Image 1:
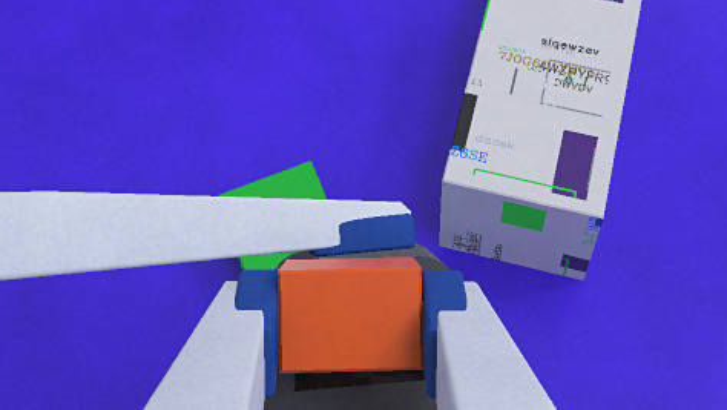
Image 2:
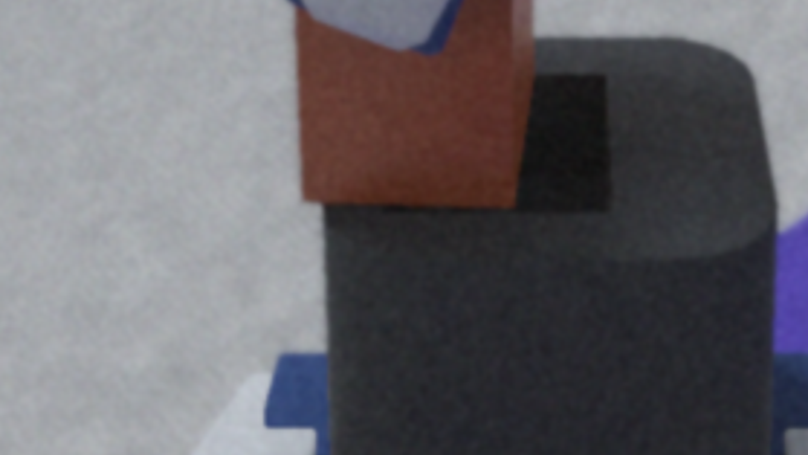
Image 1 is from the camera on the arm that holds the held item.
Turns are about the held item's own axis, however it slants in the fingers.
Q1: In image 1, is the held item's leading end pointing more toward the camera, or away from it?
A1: away

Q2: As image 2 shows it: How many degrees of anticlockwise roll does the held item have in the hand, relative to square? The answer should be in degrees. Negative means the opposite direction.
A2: 1.6

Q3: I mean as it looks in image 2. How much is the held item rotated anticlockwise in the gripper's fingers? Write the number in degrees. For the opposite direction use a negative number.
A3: 1.6

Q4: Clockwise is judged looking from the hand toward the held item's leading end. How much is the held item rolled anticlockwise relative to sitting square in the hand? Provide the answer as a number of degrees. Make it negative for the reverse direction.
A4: 1.6
